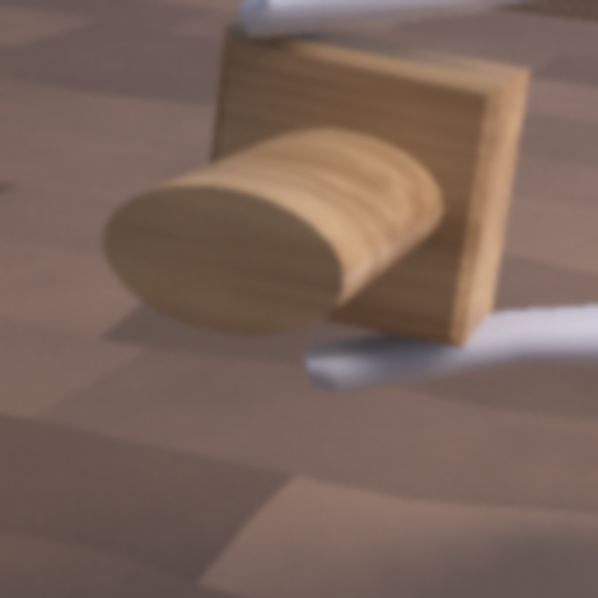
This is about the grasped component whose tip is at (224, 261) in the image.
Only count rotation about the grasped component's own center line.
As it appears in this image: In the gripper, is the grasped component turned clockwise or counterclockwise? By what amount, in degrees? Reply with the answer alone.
clockwise, 16°
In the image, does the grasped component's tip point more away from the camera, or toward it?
toward
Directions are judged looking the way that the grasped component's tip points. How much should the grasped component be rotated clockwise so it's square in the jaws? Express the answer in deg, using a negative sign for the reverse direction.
16
